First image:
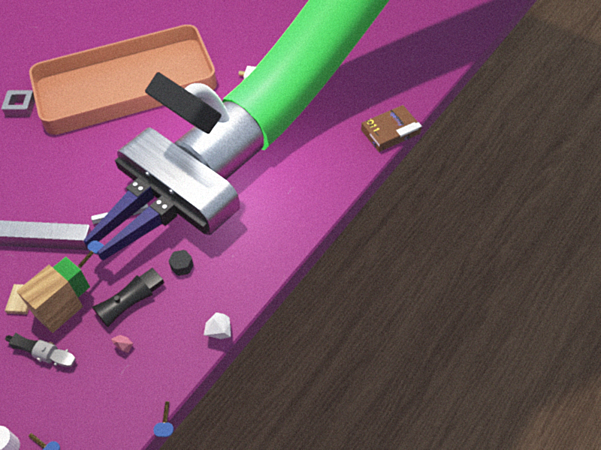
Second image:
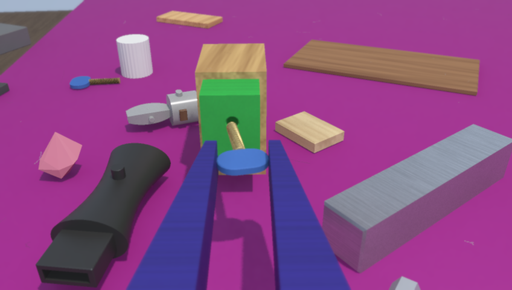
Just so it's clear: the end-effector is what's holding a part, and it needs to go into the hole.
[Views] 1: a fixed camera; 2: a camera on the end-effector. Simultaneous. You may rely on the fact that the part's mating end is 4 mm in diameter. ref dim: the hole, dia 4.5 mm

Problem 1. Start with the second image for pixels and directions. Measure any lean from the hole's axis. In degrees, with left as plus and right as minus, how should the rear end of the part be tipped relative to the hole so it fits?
+10°
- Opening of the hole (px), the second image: (232, 122)
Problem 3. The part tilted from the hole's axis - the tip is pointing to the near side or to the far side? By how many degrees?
Far side, 1°
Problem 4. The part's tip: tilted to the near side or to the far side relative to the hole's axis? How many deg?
Far side, 1°
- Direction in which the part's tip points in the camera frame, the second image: [-0.19, -0.48, 0.86]
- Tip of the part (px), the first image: (79, 266)
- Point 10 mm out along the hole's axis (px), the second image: (231, 135)
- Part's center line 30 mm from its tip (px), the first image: (100, 243)
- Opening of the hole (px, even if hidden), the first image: (76, 269)
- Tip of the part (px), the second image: (231, 126)
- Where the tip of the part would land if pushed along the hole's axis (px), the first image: (76, 269)
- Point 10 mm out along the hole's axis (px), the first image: (84, 261)
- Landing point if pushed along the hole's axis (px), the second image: (231, 122)
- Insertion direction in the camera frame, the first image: [-0.65, 0.63, -0.42]
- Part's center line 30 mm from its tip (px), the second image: (245, 170)
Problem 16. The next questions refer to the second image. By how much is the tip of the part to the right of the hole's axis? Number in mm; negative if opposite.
-0.2
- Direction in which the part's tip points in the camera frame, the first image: [-0.51, 0.72, -0.48]
